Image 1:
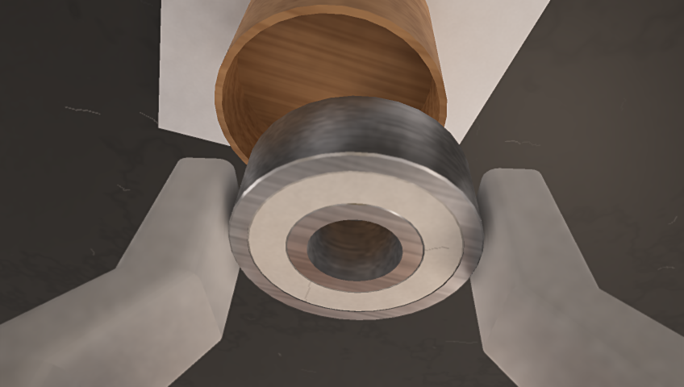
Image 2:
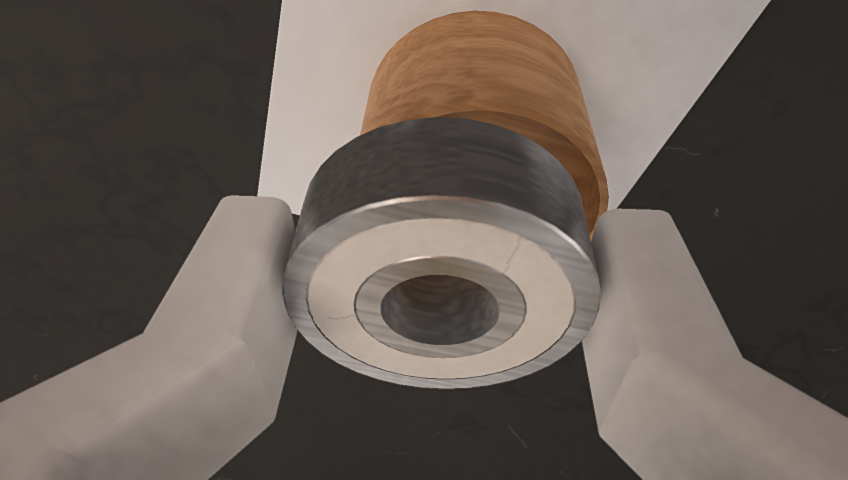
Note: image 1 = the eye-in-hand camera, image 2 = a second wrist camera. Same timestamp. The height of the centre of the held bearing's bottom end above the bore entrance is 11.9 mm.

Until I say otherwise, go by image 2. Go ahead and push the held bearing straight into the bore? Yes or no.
No. Move the held bearing 5.1 mm right and 7.4 mm farther from the camera. Then push it straight in.
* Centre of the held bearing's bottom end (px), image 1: (357, 192)
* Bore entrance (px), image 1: (330, 118)
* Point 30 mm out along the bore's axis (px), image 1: (316, 246)
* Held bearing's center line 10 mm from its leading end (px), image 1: (355, 234)
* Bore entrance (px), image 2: (475, 214)
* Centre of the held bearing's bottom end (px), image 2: (442, 232)
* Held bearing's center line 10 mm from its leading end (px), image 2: (440, 288)
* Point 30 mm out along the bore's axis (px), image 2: (479, 373)
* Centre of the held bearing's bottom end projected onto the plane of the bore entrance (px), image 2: (444, 179)
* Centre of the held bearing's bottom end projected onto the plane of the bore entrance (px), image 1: (358, 149)
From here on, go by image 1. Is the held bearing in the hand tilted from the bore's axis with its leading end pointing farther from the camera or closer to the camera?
Farther
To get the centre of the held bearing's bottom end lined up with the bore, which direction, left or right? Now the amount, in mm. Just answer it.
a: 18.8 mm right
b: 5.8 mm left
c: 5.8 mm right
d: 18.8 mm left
b
